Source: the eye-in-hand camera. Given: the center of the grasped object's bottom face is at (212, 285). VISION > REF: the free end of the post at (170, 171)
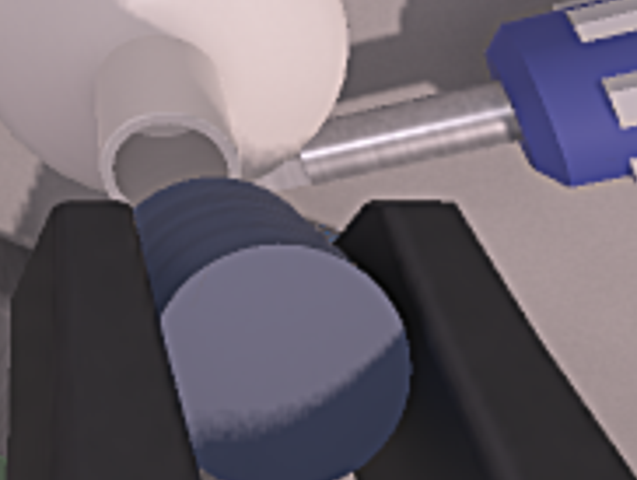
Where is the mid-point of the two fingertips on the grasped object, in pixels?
(217, 243)
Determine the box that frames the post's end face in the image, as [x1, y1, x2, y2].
[100, 112, 241, 229]
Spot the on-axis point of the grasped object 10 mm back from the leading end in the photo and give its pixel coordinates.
(267, 355)
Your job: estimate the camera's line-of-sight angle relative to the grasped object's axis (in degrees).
29
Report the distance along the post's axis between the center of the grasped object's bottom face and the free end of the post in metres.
0.0163 m
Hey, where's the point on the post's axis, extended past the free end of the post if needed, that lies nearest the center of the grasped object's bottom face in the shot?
(188, 305)
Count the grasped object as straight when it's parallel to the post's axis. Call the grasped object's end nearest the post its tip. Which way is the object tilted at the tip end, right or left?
Left
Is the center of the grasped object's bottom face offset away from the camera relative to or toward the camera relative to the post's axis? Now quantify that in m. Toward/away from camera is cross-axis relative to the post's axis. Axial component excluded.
0.0016 m toward
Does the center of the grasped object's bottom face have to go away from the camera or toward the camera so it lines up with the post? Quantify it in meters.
0.0016 m away
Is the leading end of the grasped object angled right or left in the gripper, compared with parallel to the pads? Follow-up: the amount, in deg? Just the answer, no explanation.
3 degrees right
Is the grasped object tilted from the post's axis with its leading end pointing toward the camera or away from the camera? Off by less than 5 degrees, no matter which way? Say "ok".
away
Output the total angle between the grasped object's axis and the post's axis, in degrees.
19
